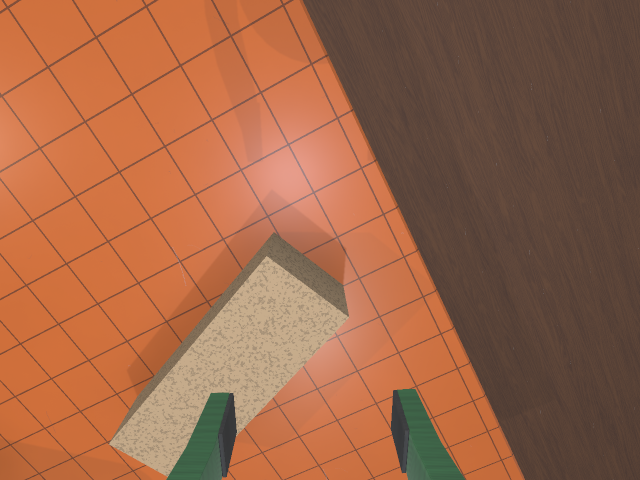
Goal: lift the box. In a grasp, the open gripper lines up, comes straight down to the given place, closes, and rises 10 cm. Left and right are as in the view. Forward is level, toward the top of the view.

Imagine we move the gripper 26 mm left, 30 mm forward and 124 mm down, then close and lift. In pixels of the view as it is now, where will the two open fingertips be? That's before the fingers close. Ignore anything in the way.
(227, 245) and (321, 244)

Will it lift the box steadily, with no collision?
No.

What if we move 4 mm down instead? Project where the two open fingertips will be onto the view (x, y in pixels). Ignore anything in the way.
(237, 405) and (389, 402)

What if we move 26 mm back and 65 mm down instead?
(258, 368) and (367, 366)

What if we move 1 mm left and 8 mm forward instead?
(231, 397) and (390, 393)

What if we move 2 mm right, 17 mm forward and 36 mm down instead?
(250, 330) and (383, 328)

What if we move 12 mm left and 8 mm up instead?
(199, 428) and (364, 425)

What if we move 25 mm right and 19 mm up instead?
(292, 447) and (466, 444)

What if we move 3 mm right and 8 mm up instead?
(238, 427) and (402, 423)
